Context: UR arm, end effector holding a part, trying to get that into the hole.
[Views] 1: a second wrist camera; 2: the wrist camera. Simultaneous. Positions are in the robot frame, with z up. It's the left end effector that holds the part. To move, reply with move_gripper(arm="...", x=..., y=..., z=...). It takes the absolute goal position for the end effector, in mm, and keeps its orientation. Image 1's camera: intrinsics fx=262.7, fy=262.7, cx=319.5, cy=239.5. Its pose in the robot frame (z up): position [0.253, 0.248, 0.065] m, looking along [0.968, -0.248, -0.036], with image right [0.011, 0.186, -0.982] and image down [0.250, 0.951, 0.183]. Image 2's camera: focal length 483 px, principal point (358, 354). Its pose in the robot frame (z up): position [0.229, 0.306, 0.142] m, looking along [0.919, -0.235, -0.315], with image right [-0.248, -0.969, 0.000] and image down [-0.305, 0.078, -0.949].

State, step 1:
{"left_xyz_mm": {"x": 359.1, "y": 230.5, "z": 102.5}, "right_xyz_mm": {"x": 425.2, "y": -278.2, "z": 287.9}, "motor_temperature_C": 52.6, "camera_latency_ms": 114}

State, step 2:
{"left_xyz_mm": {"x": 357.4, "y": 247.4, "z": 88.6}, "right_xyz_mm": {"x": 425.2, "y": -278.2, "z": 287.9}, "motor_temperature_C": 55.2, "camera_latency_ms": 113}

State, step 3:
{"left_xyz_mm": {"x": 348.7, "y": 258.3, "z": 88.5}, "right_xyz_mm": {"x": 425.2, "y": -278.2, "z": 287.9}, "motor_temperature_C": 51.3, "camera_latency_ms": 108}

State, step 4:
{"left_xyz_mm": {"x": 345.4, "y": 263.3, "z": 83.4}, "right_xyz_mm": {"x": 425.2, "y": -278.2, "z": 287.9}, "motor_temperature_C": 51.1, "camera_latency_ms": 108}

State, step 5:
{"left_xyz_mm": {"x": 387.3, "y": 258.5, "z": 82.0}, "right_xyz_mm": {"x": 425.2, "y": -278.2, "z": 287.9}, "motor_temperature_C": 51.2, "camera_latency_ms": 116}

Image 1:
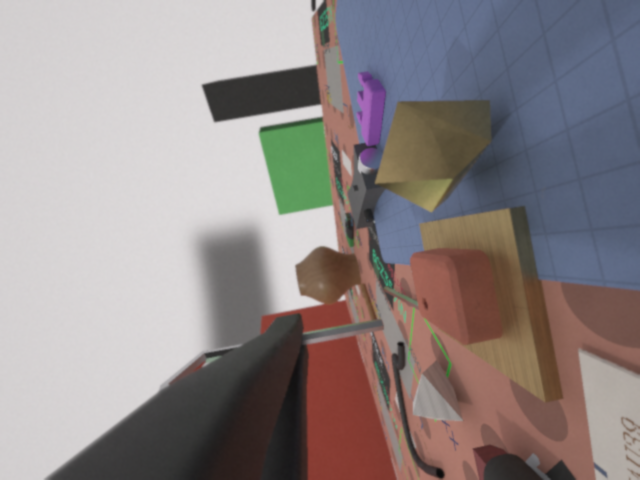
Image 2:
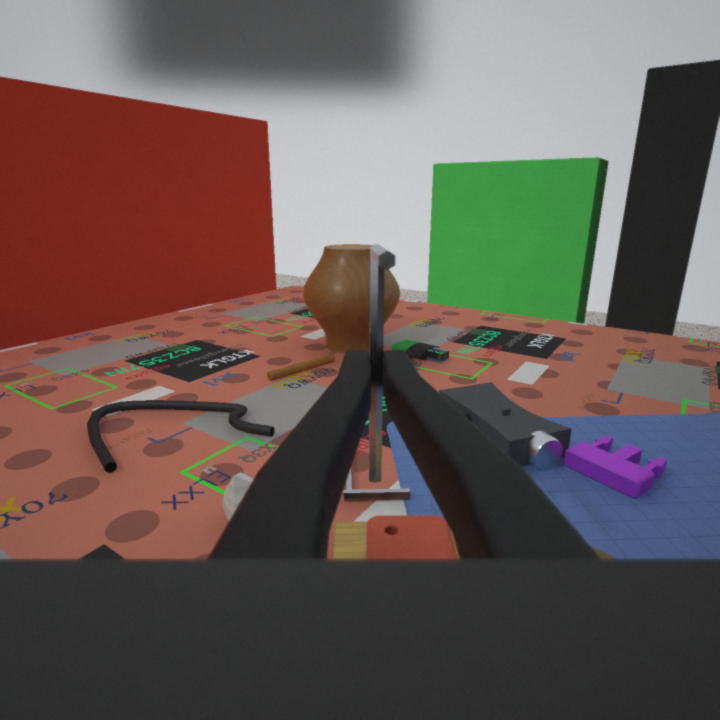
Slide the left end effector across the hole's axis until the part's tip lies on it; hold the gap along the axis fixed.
move_gripper(arm="left", x=382.3, y=253.1, z=82.0)
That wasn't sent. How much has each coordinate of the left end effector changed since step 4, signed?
{"x": 41.9, "y": -4.8, "z": -1.4}
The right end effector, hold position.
move_gripper(arm="right", x=425.2, y=-278.2, z=287.9)
